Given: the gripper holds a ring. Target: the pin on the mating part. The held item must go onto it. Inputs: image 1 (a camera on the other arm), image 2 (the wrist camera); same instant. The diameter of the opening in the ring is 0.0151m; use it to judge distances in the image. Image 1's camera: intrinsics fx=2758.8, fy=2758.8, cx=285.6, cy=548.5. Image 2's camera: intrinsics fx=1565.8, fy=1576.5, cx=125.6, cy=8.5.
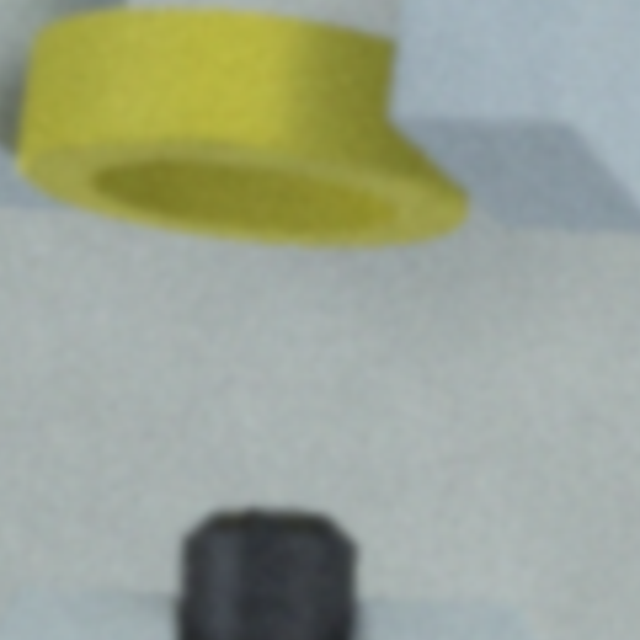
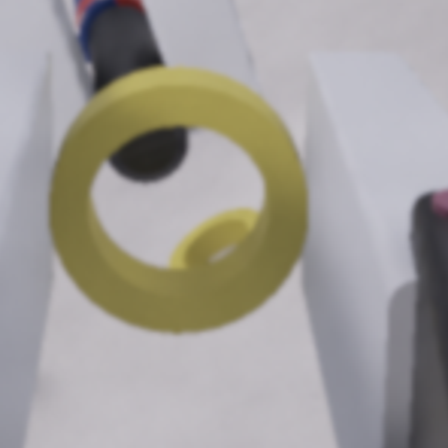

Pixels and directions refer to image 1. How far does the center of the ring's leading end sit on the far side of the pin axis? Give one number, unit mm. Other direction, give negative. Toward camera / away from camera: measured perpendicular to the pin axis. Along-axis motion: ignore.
-0.6
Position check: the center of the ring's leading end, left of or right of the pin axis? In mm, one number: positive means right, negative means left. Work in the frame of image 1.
-1.9
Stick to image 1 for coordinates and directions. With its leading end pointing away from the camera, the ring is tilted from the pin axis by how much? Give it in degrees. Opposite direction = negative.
2
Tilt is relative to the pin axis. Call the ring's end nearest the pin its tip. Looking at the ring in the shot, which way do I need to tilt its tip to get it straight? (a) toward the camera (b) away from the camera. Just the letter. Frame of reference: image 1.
a
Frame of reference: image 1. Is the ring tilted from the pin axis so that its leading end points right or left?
Left
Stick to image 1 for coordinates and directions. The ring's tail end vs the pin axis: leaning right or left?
Right
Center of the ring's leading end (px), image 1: [242, 199]
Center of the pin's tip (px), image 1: [270, 516]
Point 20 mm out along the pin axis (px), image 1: [283, 111]
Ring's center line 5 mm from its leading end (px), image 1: [253, 98]
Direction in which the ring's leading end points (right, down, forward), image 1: [-0.11, 0.99, -0.08]
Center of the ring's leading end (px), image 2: [177, 187]
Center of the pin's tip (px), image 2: [147, 146]
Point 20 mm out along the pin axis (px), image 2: [164, 218]
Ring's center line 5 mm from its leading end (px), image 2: [178, 206]
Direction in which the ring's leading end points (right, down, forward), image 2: [0.02, -0.22, 0.97]
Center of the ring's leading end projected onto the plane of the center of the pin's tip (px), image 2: [163, 134]
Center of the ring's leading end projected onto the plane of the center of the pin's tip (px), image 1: [231, 513]
